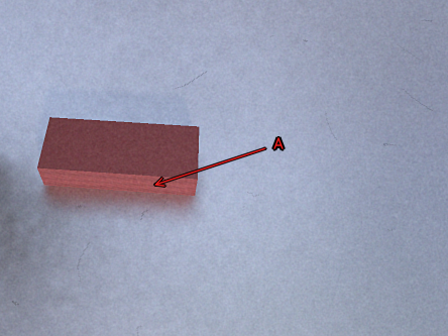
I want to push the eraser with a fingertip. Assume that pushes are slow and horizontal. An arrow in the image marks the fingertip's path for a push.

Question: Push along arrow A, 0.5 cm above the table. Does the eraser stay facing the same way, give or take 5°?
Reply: No.
